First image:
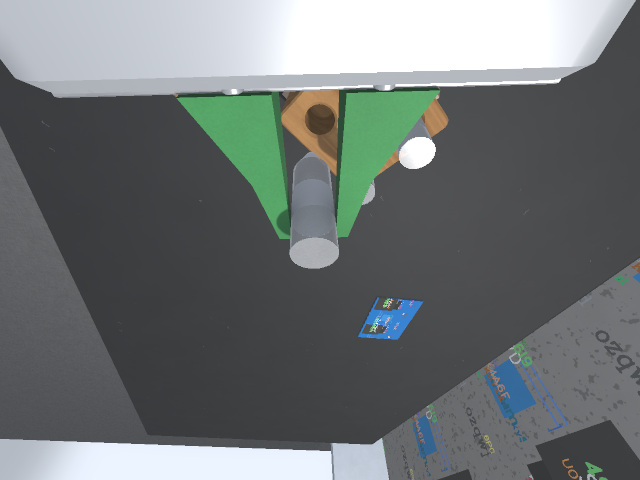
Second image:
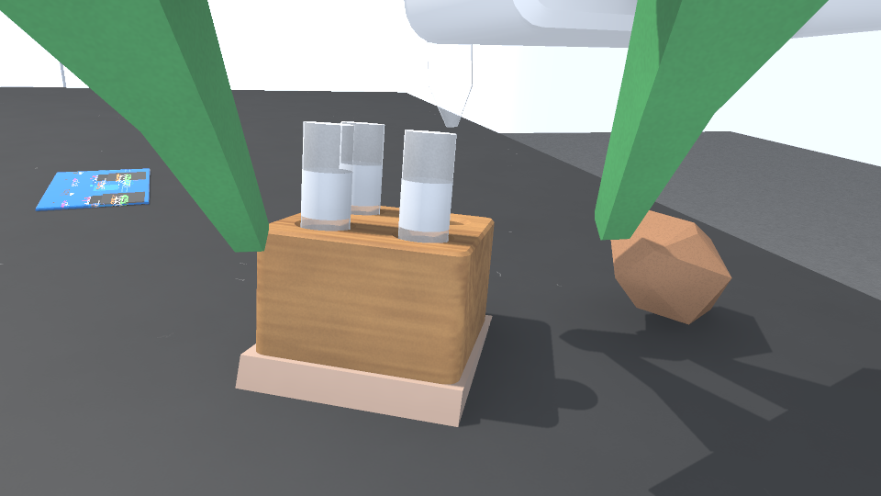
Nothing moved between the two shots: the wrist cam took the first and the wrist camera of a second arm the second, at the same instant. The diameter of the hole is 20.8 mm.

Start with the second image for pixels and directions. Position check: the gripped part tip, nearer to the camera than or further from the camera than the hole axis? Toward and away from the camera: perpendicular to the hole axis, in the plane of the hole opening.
Further
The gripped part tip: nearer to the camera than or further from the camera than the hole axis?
Further
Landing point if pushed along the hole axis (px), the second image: [444, 218]
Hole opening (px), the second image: [443, 219]
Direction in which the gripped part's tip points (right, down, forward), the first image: [-0.03, -0.74, 0.67]
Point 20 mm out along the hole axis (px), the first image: [317, 134]
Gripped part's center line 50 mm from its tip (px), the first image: [313, 214]
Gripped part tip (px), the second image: [451, 126]
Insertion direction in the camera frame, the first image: [0.07, -0.71, 0.70]
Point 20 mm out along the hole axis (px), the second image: [447, 176]
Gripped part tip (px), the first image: [311, 155]
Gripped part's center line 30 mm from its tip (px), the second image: [450, 57]
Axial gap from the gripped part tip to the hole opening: 42 mm
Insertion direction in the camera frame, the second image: [-0.08, 0.97, 0.22]
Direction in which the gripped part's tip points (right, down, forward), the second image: [0.03, 0.97, 0.24]
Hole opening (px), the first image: [319, 121]
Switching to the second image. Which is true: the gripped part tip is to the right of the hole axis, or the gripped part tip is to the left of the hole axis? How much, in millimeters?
0 mm
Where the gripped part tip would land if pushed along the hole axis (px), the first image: [316, 125]
